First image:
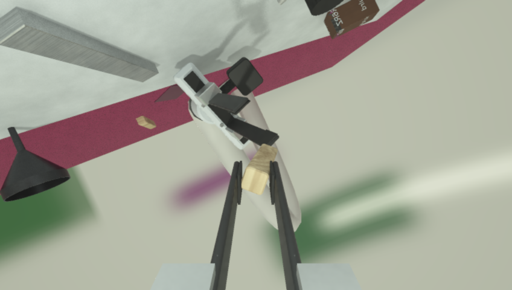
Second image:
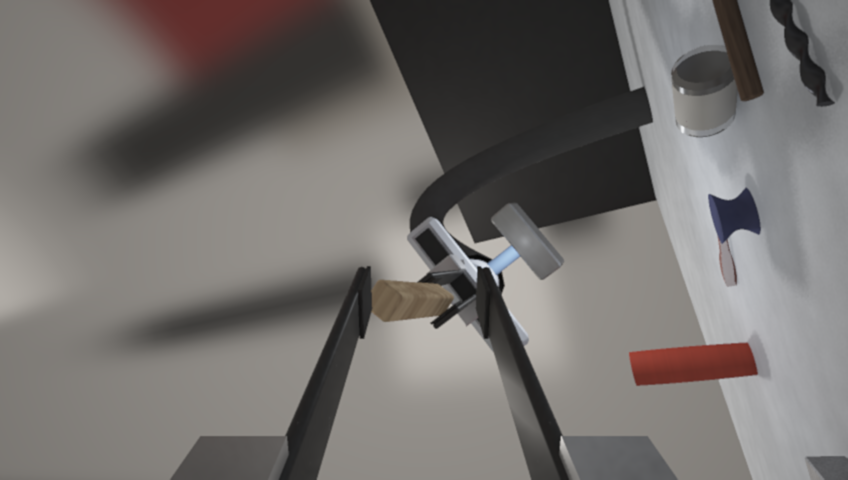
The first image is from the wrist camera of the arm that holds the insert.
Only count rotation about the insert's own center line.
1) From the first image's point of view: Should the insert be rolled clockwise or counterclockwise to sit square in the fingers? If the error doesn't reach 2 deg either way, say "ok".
Counterclockwise
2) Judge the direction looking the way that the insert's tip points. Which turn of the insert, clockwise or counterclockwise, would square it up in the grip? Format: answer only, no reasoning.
Counterclockwise
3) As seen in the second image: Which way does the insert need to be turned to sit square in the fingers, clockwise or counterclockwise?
Clockwise
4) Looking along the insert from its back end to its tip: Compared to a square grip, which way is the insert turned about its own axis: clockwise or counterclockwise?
Clockwise
